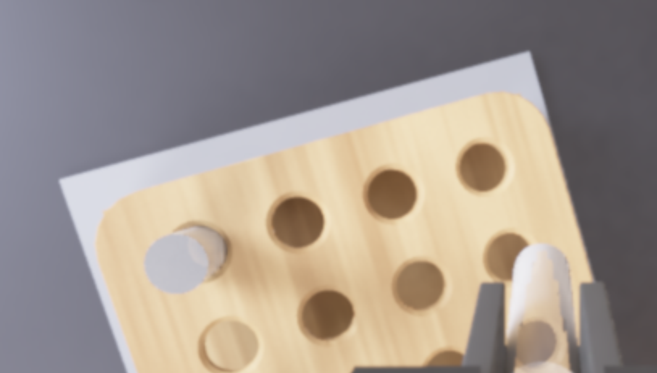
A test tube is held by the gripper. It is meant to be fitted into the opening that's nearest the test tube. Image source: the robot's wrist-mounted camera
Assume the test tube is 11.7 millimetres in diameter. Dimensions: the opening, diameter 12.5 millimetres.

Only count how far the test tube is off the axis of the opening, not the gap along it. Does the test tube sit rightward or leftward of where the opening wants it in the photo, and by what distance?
Leftward, 1.7 mm
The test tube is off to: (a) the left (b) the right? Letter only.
a
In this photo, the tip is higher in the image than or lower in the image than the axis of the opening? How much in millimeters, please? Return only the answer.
higher, 0.1 mm
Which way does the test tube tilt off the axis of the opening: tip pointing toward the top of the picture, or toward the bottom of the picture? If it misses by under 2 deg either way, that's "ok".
up
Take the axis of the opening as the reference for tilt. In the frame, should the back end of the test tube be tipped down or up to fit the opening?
up
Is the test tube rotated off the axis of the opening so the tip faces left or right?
right
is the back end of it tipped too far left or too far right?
left
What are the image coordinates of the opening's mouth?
(511, 257)
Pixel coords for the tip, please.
(542, 269)
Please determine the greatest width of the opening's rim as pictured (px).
50 px
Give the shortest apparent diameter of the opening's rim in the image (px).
48 px
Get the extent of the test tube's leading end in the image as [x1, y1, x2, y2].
[517, 245, 567, 293]
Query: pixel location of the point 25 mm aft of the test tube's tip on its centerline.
(542, 305)
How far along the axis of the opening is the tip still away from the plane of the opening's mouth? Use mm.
Unclear from nearly end-on: about 34 to 59 mm. A side view would help.
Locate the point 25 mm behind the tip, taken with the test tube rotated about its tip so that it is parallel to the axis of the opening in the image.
(574, 280)
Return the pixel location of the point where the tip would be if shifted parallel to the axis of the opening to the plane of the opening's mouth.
(505, 257)
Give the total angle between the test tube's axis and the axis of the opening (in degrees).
17 deg
